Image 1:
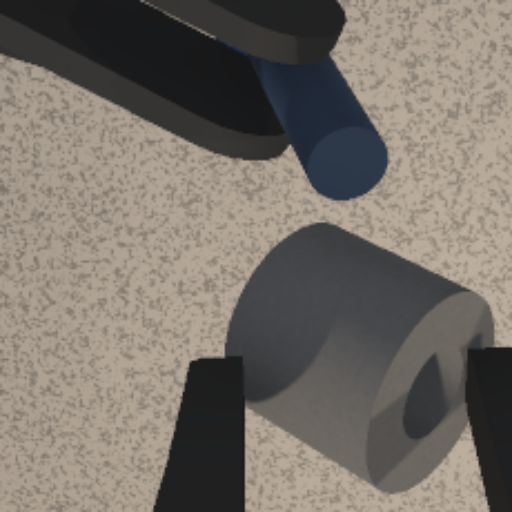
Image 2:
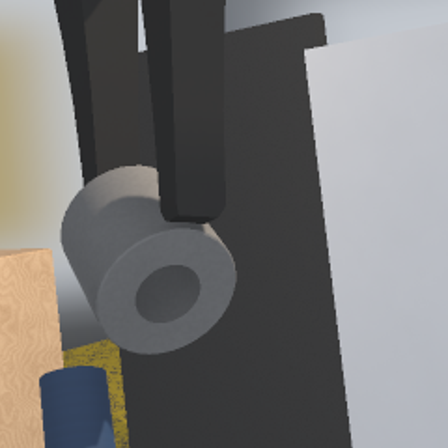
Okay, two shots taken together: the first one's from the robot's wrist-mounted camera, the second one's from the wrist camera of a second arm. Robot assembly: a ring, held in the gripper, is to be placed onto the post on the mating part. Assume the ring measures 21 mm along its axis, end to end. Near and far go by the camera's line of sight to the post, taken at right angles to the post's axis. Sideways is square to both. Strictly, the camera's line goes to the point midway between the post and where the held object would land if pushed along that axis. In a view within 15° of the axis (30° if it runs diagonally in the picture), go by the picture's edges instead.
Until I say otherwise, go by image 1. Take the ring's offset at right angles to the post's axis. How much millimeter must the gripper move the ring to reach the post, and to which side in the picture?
14 mm to the right
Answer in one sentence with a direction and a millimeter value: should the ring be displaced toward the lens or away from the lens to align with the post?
It should be displaced 9 mm toward the lens.
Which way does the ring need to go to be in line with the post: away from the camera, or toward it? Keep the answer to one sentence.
It needs to go toward the camera.
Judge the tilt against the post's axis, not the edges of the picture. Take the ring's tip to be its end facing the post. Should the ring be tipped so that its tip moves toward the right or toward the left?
Its tip should move toward the right.
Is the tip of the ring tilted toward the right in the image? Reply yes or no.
no
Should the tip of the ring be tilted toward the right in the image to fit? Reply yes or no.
yes
